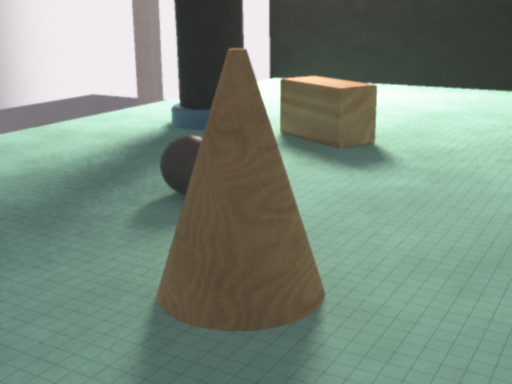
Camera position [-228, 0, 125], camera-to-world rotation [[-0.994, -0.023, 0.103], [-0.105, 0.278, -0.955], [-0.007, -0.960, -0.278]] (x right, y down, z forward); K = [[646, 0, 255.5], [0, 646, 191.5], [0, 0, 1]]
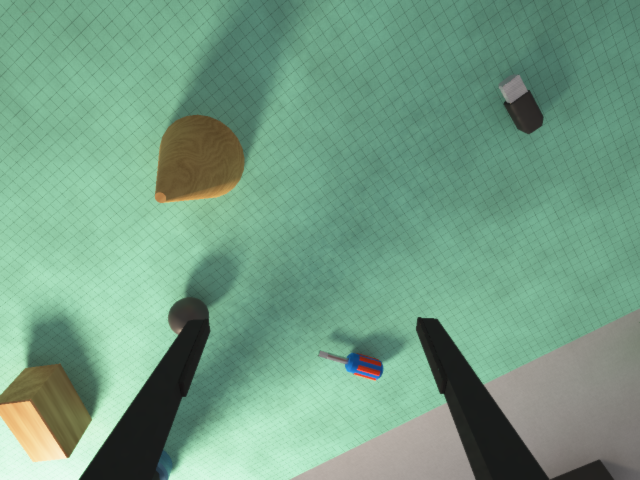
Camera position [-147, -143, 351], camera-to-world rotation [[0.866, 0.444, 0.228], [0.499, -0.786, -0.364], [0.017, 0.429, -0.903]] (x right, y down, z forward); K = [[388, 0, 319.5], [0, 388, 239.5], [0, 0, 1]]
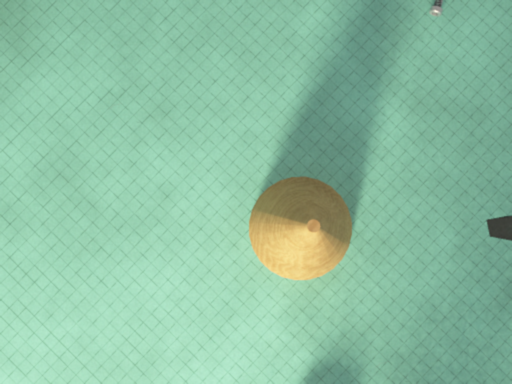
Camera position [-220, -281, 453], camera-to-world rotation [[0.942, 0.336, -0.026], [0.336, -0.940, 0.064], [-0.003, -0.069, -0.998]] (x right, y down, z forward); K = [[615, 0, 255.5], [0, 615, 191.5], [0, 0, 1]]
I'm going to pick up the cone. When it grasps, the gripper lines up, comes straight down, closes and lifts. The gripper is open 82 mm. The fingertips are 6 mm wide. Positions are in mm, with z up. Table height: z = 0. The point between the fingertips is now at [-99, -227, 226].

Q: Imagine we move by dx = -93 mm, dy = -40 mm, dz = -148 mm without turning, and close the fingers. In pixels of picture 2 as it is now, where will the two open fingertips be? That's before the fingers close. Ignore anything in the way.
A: [117, 184] and [231, 184]

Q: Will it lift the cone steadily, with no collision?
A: Yes.
